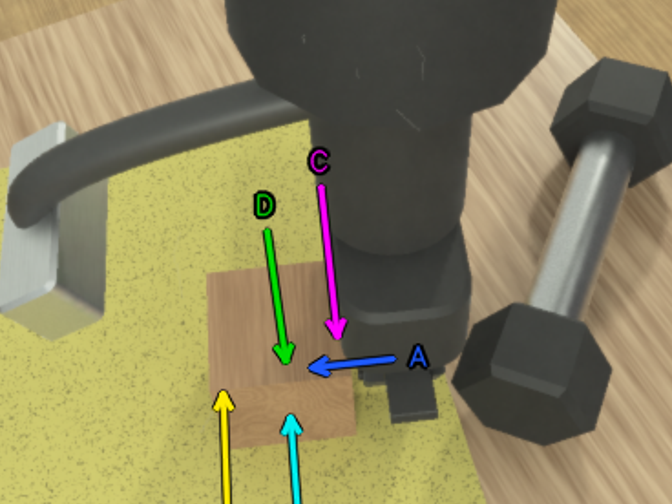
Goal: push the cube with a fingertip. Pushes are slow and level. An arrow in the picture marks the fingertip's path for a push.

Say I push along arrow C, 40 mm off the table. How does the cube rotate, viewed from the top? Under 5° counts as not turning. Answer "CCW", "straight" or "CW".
CW
